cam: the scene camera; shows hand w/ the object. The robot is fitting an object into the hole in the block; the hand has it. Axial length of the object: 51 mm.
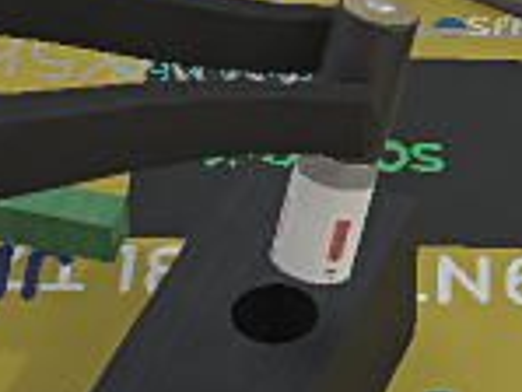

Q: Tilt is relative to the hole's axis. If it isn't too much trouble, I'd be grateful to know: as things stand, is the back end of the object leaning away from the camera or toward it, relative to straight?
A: Away

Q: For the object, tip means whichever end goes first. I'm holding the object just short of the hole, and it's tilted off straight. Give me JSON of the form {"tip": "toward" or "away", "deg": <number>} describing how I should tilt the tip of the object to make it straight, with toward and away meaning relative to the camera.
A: {"tip": "away", "deg": 15}

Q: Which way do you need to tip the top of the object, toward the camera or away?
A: toward

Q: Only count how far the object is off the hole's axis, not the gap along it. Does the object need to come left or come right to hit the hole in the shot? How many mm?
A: Left, 6 mm

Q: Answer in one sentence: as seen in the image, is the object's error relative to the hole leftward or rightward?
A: Its error is rightward.

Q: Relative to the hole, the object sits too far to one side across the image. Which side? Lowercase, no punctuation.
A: right

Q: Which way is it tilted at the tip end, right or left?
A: left

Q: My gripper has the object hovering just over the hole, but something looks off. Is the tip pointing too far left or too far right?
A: Too far left.
